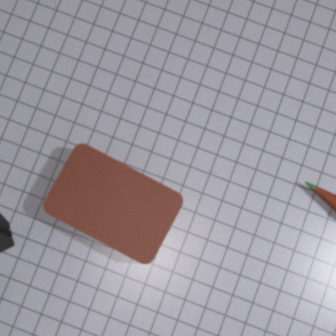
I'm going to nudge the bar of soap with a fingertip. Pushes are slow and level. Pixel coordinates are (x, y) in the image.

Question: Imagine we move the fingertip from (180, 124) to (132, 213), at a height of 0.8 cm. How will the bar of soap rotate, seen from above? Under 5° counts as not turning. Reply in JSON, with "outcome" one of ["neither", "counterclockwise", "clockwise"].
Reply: {"outcome": "clockwise"}
